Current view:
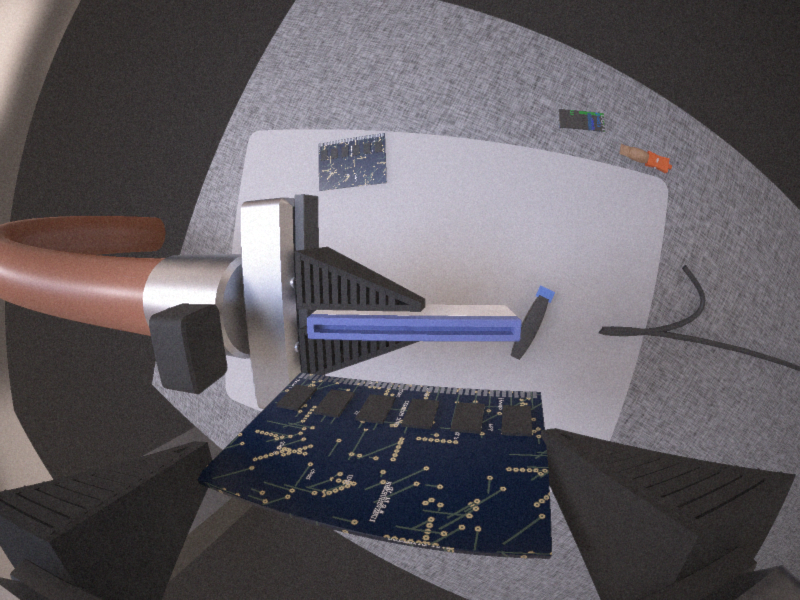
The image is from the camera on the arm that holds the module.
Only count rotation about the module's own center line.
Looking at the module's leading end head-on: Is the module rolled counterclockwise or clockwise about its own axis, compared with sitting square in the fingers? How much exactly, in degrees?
Clockwise, 2 degrees
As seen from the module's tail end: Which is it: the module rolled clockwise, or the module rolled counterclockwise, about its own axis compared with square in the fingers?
Counterclockwise
